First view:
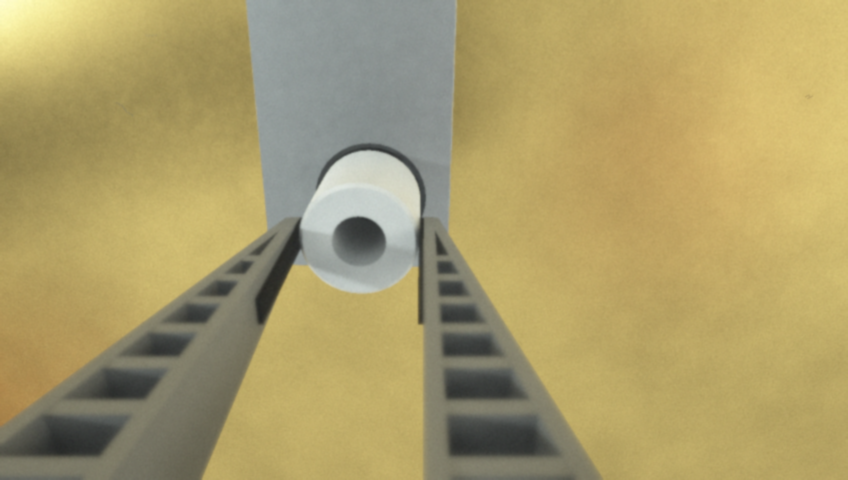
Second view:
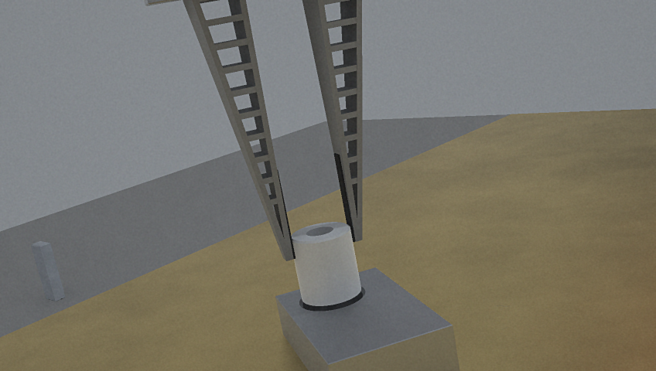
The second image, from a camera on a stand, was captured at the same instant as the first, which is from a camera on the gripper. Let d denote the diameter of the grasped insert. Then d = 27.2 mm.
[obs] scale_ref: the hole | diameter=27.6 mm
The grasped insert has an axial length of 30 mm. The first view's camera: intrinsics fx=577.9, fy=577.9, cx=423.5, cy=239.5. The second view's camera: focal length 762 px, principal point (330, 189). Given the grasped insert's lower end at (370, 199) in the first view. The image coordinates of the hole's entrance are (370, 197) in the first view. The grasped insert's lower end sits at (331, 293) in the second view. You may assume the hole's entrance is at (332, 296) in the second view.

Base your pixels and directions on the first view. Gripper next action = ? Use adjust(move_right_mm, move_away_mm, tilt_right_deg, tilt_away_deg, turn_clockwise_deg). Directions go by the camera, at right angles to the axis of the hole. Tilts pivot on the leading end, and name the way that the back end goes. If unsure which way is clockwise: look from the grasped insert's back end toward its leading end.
adjust(0.0, 0.0, 0, 0, 0)
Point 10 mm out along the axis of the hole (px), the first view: (367, 209)
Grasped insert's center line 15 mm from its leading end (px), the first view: (365, 218)
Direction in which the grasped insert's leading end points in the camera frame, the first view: [0.00, -0.39, 0.92]
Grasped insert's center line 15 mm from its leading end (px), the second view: (325, 262)
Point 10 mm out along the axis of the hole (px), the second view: (328, 276)
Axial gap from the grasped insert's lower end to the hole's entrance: 1.7 mm
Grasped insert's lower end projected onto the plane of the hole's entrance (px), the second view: (332, 296)
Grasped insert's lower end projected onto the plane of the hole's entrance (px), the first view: (370, 197)
